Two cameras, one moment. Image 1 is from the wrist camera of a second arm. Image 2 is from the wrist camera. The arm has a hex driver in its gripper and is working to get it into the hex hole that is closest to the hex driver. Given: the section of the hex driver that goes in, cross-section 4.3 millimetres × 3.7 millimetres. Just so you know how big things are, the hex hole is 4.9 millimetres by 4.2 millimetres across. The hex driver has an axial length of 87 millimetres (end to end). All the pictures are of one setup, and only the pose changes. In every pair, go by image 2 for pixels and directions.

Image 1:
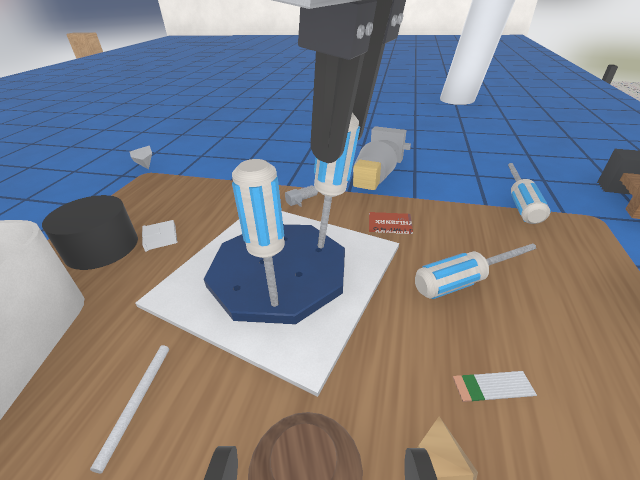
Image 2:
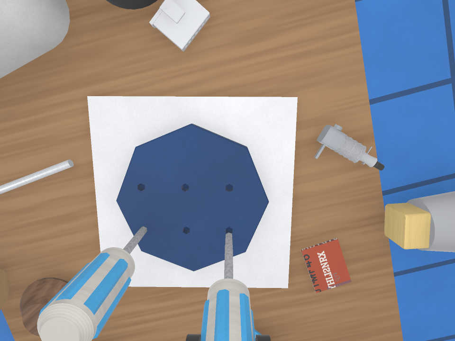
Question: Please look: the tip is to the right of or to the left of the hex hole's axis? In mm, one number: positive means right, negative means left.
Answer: 0.0
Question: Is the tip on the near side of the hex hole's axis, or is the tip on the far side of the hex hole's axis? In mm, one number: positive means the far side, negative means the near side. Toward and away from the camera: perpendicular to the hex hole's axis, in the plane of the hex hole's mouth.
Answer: +1.4
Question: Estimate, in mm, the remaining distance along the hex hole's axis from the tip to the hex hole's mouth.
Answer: 3.4 mm

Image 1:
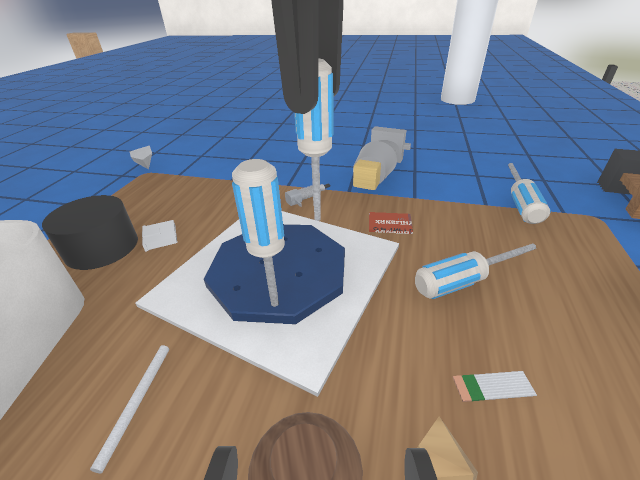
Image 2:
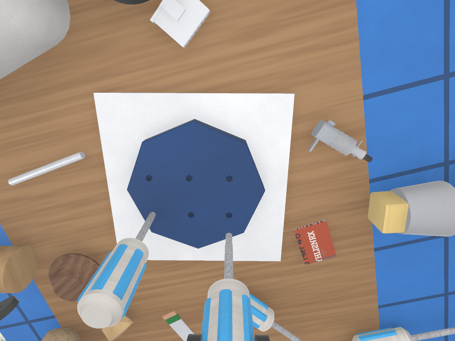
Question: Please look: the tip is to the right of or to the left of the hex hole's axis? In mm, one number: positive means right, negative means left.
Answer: 0.0
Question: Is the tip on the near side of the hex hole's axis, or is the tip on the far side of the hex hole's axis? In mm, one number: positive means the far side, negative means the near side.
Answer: 0.0
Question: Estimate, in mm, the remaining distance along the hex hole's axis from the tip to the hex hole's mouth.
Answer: 24.0 mm

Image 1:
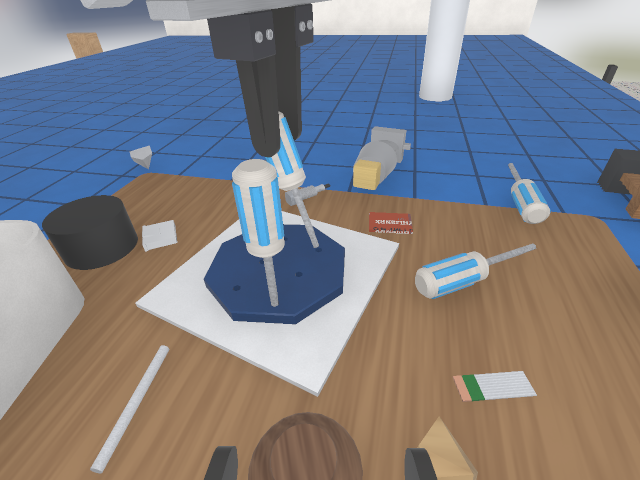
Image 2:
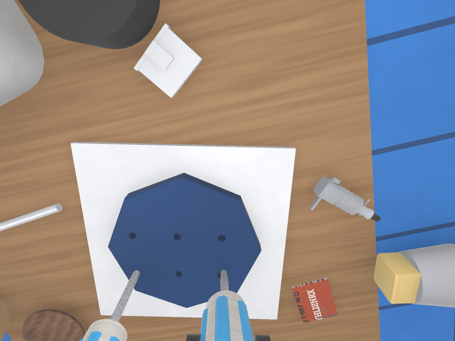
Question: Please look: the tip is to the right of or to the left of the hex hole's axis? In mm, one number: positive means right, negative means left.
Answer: +1.6
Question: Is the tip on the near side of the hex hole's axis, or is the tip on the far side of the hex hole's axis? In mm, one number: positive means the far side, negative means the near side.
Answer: -2.6
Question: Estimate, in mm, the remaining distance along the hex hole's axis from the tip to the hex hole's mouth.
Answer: 0.8 mm

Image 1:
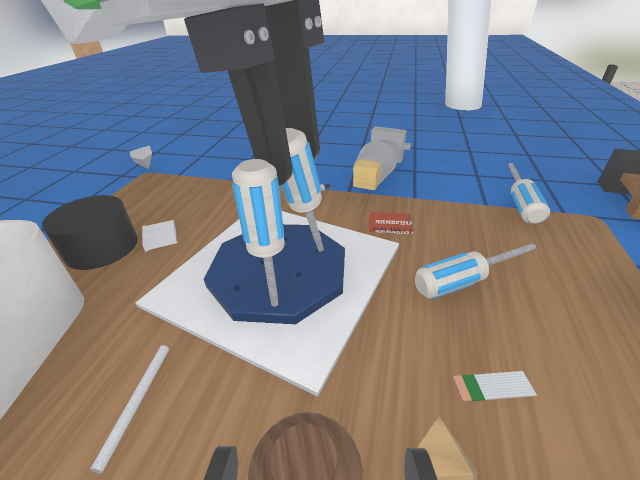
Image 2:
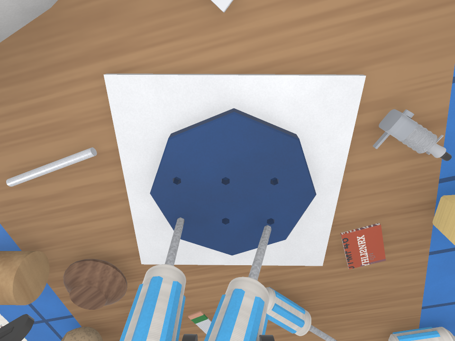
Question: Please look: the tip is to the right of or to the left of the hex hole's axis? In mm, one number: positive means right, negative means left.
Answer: -2.2
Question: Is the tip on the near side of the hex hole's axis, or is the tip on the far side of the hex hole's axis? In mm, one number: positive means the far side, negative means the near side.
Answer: +2.1
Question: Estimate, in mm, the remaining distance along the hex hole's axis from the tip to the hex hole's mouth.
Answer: 2.6 mm
